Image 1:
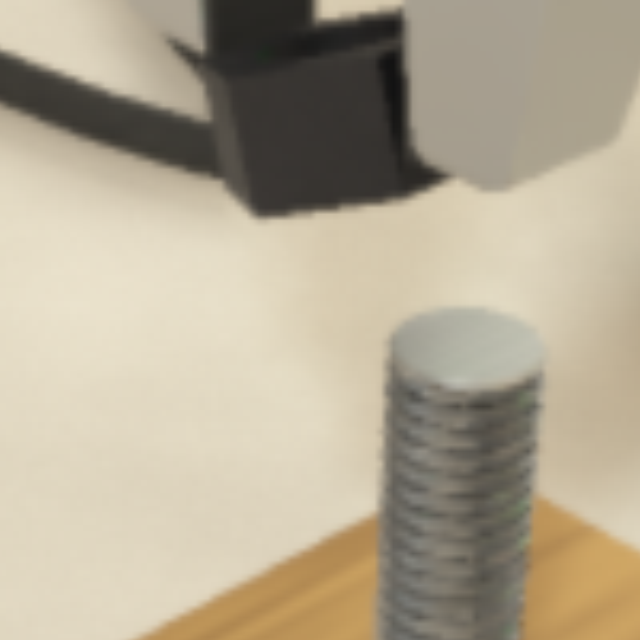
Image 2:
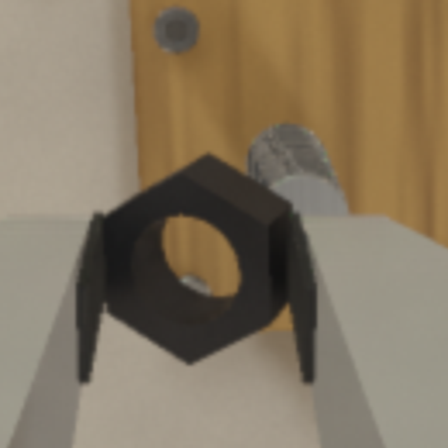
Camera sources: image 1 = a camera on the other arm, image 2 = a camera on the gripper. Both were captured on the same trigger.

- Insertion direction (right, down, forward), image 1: [0.01, 0.81, 0.59]
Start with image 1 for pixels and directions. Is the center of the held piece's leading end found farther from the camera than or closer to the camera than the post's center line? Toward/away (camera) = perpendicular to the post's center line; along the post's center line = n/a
Farther
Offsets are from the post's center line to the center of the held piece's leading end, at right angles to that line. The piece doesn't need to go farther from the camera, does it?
No, it doesn't.
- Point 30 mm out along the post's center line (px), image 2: (332, 320)
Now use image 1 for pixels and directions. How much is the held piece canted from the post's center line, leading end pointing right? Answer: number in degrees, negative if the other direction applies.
+14
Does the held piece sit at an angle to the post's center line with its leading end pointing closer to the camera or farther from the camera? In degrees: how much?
13 degrees closer
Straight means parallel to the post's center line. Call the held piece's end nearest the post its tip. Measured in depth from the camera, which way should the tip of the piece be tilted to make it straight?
Away from the camera
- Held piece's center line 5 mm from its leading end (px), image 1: (351, 95)
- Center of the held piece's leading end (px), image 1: (366, 176)
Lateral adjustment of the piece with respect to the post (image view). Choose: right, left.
Right
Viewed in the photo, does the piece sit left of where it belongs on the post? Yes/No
Yes
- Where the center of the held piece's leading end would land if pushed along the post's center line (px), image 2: (212, 223)
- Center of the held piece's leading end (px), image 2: (213, 244)
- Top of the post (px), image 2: (303, 220)
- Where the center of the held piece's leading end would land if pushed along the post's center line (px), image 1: (362, 287)
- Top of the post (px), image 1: (467, 343)
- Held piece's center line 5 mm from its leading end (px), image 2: (197, 260)
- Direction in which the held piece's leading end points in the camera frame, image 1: [0.22, 0.91, 0.35]
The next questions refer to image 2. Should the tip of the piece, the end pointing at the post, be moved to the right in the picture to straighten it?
No
